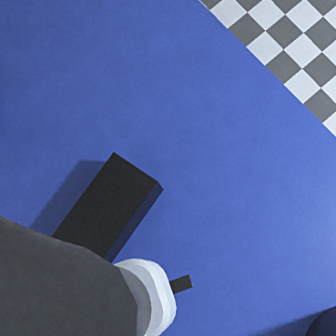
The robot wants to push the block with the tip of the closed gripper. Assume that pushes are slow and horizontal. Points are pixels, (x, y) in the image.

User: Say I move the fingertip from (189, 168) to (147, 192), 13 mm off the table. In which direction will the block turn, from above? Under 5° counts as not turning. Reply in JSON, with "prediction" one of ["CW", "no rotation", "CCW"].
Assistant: {"prediction": "no rotation"}
